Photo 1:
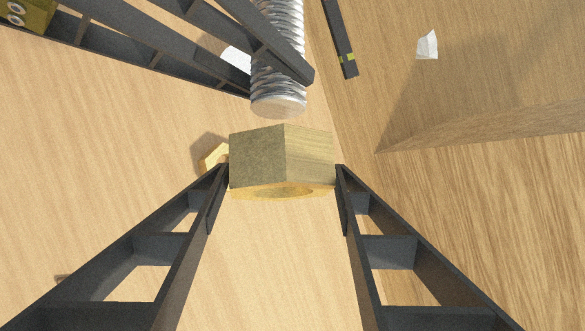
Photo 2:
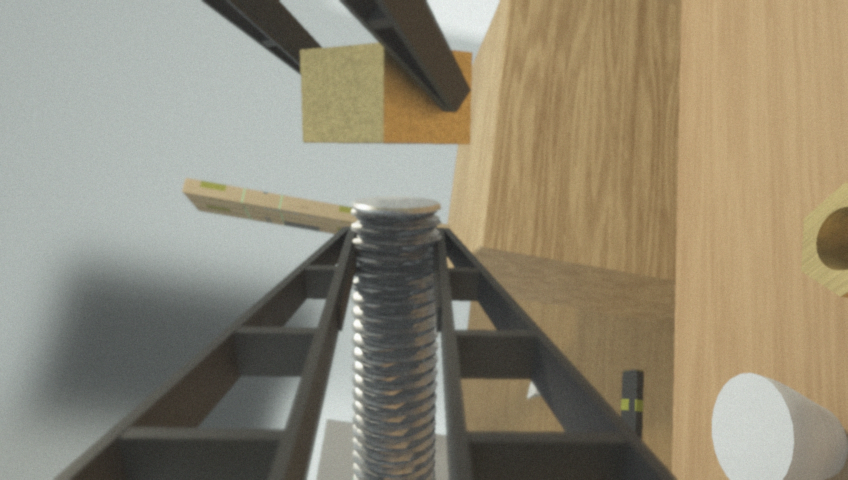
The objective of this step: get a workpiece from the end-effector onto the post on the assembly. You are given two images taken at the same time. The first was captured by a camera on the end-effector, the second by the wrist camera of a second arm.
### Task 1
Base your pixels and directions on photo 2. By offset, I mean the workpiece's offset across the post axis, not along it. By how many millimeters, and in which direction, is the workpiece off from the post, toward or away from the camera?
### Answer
1 mm toward the camera

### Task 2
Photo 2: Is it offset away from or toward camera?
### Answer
Toward

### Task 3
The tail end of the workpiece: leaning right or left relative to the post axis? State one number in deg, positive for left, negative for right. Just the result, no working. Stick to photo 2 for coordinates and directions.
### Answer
0

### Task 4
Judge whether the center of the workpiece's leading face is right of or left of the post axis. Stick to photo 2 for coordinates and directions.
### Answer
left

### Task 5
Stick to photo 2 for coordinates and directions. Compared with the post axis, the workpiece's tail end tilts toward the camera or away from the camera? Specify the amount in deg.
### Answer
away, 2 degrees

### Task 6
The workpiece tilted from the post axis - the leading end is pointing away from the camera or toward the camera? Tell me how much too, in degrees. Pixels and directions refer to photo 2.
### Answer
toward, 2 degrees
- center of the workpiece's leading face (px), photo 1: (279, 142)
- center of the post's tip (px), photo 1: (278, 109)
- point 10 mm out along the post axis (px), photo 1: (278, 132)
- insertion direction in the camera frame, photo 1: [-0.02, -0.97, 0.25]
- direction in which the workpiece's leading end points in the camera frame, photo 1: [-0.05, -0.97, 0.24]
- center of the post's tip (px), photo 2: (396, 201)
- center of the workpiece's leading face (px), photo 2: (388, 143)
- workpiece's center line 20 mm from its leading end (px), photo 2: (388, 60)
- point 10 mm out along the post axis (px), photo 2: (396, 162)
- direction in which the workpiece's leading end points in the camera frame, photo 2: [-0.01, 0.99, 0.17]
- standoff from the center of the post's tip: 15 mm
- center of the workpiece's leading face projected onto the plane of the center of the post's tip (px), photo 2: (388, 202)
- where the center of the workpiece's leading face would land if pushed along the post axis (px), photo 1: (278, 107)

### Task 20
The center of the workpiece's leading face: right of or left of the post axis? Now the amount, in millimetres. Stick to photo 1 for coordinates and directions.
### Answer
0 mm
